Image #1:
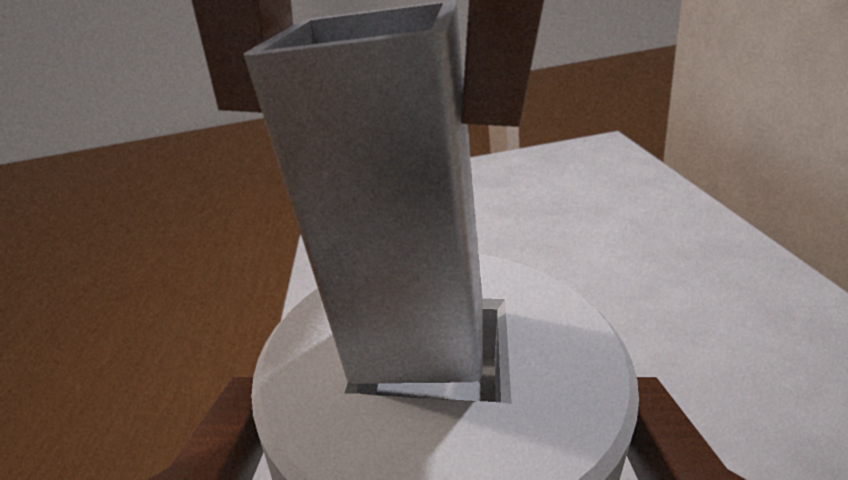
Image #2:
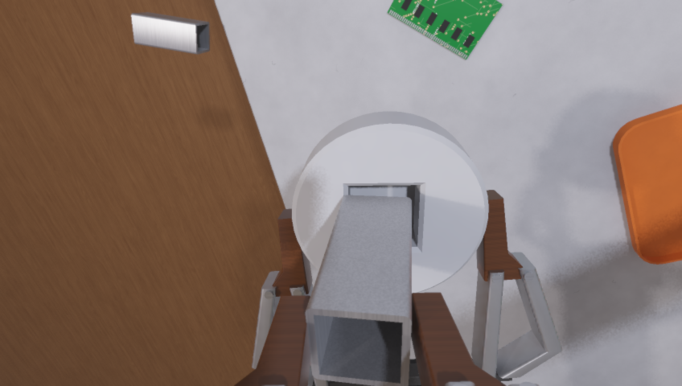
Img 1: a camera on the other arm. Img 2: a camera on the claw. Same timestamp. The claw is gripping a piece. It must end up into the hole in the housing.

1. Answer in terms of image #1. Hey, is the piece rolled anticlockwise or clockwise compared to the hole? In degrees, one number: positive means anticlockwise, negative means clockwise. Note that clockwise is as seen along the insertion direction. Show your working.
Across its tip, its midline runs from (358, 335) to (482, 331)
Matched to the hole, that would run from (358, 335) to (482, 331)
So it's rolled about 0°
=> 0
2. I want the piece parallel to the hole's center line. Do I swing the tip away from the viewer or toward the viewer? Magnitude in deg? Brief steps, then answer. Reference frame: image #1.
If it were straight, the piece would be seen about 49° from end-on
It's seen about 47° from end-on
Its back end leans 49 - 47 = 2° toward the viewer, so its tip points away from the viewer
=> Toward, 2°
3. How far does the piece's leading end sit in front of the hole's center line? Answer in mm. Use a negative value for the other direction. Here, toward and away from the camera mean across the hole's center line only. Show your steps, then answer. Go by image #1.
Image #1: tip at (419, 333), hole at (433, 341)
Image #2: tip at (376, 225), hole at (383, 219)
Let g be the gap along the axis, d the offset away from image #1's camera, and s the offset to the right in image #1
s ≈ -3.4 mm
In image #1 it looks 1.9 mm out along the axis: 0.74 g + 0.67 d + 0.01 s = 1.9
In image #2 it looks 2.6 mm out along the axis: 0.48 g - 0.88 d - 0.04 s = 2.6
Solving: g = 3.4 mm, d = -0.9 mm
=> 0.9
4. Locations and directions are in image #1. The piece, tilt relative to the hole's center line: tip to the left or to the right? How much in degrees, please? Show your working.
Tip at (419, 333)
50 mm back along its center line: (382, 134)
If it were straight, that would be at (410, 128)
The difference has a component of 28.0 px to the left
At about 5.39 px/mm, that's 28.0 / 5.39 = 5.2 mm
Its back end leans asin(5.2 / 50) = 6° that way, so its tip points to the right
=> Right, 6°
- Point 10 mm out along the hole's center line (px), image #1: (432, 308)
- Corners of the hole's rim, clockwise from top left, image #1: (381, 298), (497, 303), (501, 396), (355, 387)
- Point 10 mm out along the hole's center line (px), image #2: (384, 230)
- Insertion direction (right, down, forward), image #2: [0.06, -0.42, 0.91]
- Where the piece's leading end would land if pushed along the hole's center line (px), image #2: (376, 221)
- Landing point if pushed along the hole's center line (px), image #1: (419, 344)
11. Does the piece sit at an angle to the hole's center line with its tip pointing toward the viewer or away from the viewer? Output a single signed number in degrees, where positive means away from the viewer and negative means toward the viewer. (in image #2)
-2
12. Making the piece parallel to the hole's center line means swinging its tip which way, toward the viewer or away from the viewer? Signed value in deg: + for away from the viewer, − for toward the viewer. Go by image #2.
2
